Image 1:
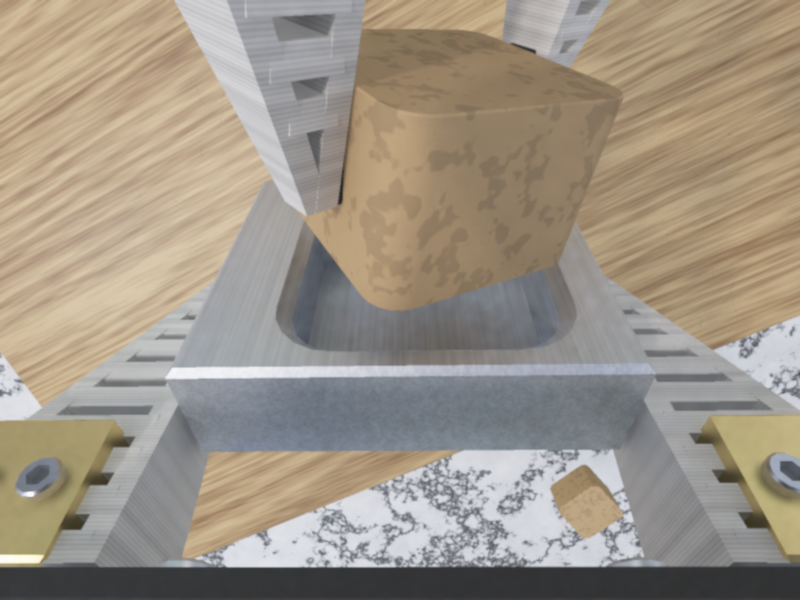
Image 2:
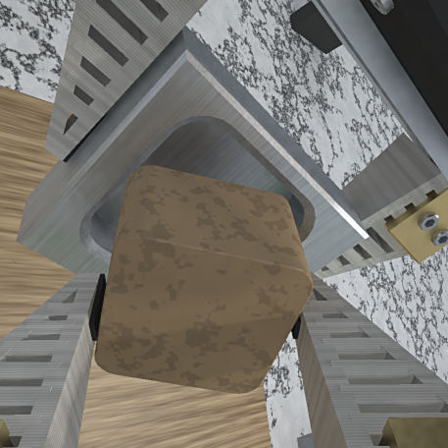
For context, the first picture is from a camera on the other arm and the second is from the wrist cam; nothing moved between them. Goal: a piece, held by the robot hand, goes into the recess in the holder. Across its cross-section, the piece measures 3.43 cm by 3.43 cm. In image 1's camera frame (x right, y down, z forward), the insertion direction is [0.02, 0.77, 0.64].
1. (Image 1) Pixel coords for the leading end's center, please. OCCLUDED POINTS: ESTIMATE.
(422, 226)
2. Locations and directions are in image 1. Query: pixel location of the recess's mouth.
(422, 256)
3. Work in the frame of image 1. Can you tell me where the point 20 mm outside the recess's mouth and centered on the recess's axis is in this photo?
(423, 136)
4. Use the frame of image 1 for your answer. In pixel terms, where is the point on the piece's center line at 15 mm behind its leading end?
(436, 135)
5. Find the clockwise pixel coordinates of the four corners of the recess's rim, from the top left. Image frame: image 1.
(320, 200), (520, 197), (574, 338), (280, 341)
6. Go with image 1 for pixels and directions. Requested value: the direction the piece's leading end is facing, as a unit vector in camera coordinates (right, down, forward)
[-0.11, 0.76, 0.64]
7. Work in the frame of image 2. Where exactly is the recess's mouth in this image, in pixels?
(198, 229)
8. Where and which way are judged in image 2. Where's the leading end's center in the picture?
(195, 247)
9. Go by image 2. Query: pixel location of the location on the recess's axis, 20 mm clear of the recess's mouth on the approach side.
(209, 293)
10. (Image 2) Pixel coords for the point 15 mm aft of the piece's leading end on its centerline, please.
(195, 292)
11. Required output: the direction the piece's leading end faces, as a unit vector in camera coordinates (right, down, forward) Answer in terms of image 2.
[0.01, -0.66, 0.75]
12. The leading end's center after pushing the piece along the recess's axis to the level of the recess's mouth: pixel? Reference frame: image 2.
(193, 234)
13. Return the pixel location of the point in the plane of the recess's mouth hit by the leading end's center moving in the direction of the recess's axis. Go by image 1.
(422, 249)
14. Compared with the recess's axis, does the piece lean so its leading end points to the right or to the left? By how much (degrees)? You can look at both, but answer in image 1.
7.6° left
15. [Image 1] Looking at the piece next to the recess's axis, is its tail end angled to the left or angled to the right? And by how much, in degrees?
7.6° right
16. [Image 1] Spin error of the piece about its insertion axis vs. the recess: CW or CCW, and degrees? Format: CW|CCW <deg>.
CCW 30.6
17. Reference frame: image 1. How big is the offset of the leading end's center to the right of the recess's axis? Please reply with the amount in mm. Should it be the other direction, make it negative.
0
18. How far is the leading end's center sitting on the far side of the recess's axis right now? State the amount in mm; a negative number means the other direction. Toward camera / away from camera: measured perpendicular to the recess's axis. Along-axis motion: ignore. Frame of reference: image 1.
+2
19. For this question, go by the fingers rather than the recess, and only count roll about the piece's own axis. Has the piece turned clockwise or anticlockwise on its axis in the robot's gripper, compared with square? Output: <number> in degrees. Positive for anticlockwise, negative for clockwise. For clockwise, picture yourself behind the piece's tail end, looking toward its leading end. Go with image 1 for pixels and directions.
-14.8
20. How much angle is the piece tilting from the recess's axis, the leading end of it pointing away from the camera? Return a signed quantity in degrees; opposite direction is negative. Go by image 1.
-0.3
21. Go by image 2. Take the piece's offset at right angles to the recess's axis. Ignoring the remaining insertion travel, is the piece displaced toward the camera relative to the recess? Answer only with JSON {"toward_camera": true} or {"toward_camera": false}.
{"toward_camera": false}
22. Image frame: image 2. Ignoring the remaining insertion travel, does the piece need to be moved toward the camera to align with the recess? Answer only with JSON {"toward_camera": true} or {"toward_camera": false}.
{"toward_camera": true}
